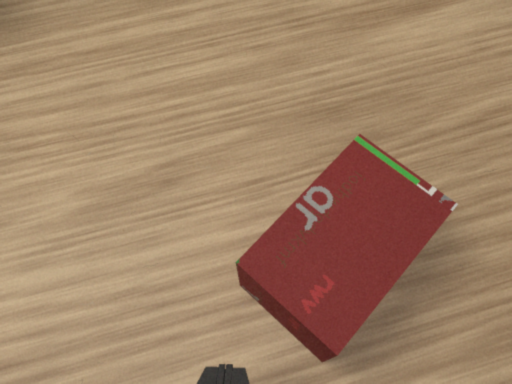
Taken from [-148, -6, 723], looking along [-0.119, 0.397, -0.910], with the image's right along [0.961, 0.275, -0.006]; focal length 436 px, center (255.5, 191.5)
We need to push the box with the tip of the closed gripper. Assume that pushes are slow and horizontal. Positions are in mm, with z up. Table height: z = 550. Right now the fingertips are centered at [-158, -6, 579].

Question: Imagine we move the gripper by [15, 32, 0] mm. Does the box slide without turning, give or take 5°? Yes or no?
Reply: Yes
